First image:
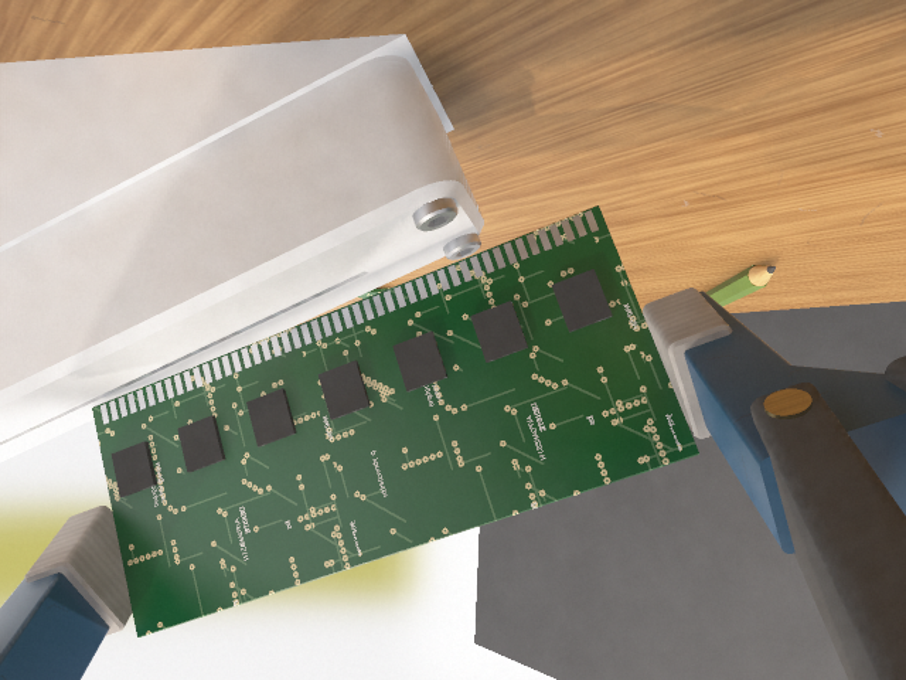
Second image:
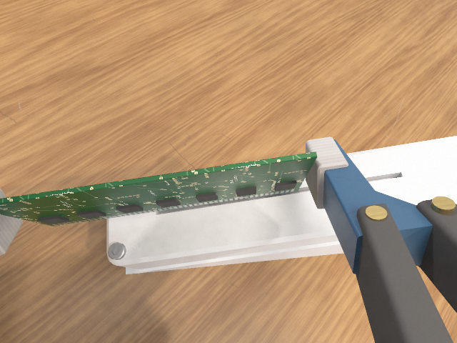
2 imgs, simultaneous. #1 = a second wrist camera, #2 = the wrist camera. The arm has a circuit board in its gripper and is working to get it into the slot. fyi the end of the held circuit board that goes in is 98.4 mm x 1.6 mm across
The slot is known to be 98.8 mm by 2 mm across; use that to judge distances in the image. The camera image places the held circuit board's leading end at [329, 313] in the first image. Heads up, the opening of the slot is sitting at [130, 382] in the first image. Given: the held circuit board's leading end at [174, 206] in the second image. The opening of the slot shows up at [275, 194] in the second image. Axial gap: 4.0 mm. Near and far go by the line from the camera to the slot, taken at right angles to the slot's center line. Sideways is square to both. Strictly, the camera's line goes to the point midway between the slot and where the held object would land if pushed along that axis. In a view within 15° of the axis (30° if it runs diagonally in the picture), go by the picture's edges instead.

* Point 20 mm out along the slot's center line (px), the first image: [163, 485]
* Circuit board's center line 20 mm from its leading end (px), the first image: [361, 422]
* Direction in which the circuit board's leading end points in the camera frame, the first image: [-0.31, -0.92, 0.23]
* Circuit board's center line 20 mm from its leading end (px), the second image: [161, 196]
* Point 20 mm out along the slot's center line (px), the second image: [275, 178]
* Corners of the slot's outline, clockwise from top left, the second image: [160, 209], [395, 173], [396, 177], [161, 214]
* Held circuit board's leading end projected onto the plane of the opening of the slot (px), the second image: [177, 209]
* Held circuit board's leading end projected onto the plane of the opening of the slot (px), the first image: [321, 293]
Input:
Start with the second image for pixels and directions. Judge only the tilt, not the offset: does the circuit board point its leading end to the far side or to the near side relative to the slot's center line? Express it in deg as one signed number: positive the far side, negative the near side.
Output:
5
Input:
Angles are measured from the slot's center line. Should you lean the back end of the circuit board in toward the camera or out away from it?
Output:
away
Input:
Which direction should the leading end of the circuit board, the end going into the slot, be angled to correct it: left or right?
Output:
right
